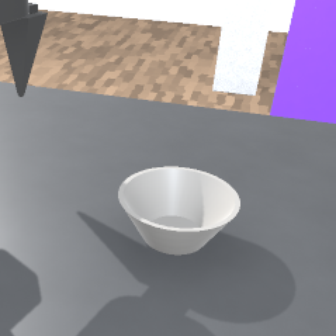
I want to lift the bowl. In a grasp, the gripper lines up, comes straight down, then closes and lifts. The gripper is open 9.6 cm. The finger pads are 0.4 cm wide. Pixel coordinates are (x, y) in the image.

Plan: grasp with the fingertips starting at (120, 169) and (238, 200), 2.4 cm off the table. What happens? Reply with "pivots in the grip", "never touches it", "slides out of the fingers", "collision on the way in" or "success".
slides out of the fingers
